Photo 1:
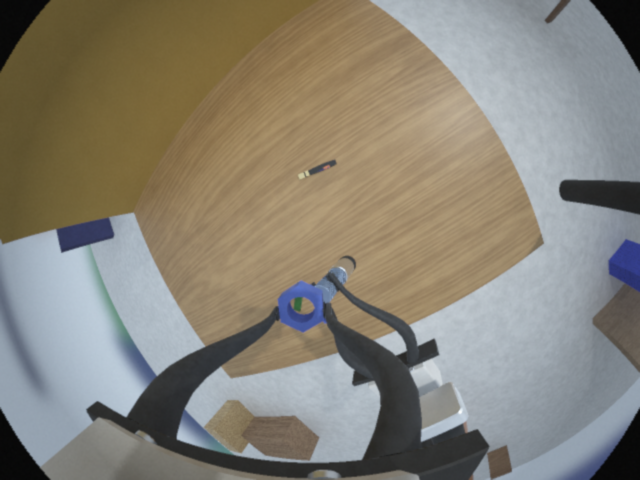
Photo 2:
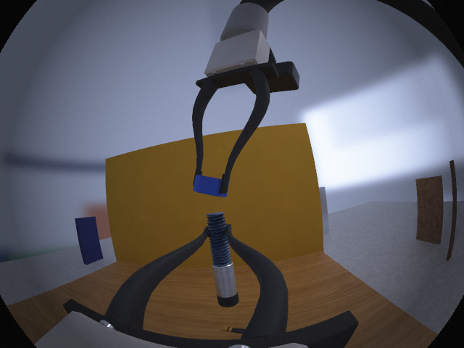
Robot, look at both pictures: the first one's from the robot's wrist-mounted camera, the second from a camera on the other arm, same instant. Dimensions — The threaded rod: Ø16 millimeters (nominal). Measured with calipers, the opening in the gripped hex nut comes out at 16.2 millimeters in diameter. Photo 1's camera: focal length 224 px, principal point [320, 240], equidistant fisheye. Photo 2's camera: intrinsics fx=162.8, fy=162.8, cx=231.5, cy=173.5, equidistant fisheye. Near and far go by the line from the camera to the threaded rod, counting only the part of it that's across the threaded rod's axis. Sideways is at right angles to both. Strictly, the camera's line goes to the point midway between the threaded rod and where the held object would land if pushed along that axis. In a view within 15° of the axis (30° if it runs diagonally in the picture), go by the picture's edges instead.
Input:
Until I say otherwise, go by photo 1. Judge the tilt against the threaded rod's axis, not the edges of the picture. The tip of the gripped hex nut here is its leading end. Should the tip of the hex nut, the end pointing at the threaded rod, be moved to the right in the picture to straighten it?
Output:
Yes
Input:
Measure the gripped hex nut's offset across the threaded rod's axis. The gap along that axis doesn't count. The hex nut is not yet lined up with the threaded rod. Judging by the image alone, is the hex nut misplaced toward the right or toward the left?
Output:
Toward the left
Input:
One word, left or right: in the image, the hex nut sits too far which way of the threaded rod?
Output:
left
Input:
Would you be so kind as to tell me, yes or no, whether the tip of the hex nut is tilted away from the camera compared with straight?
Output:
Yes
